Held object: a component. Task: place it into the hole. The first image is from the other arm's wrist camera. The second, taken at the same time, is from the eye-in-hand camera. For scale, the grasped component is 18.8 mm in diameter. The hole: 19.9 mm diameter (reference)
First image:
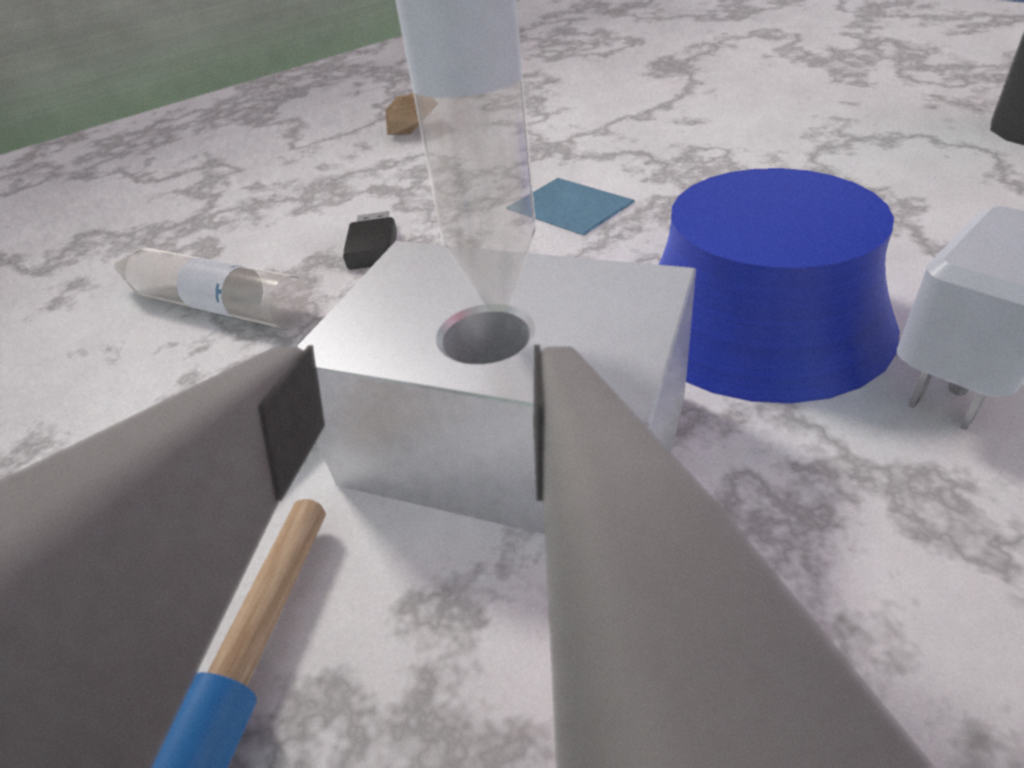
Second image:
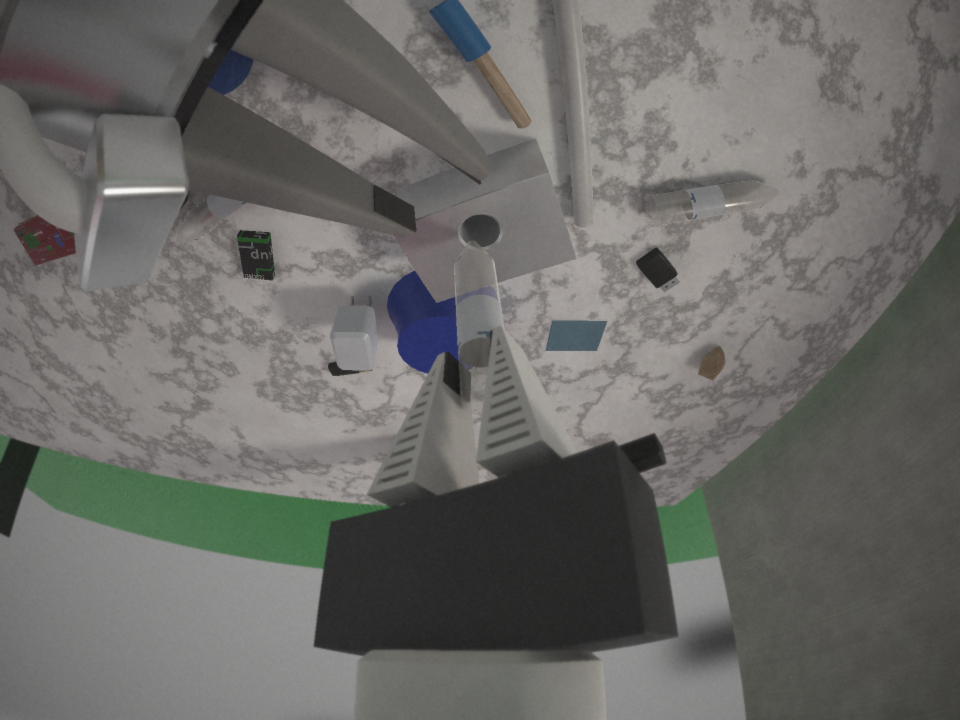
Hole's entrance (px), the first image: (485, 332)
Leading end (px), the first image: (498, 306)
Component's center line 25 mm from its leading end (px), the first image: (482, 192)
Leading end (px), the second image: (472, 244)
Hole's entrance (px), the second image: (480, 232)
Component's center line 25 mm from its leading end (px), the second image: (475, 278)
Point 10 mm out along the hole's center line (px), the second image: (481, 244)
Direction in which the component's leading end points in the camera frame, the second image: [-0.07, -0.80, 0.60]
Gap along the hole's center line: 7.9 mm
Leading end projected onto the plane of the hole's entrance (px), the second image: (471, 235)
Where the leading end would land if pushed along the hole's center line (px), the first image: (503, 335)

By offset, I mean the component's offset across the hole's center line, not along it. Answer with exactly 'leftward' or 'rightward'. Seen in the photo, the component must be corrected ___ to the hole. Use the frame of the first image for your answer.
leftward

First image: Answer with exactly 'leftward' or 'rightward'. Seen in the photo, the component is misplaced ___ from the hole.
rightward

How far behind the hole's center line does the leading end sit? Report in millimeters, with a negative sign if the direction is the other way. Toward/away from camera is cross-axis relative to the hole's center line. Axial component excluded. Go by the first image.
-2.3

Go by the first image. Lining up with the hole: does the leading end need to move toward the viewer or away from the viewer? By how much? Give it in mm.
Away, 2.3 mm

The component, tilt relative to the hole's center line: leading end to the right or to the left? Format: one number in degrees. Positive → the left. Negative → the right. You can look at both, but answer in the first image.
+1

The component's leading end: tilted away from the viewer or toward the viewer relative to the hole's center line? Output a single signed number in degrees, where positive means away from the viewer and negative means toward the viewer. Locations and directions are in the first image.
-3

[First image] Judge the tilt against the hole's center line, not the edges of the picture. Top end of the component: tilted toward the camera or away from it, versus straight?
Away
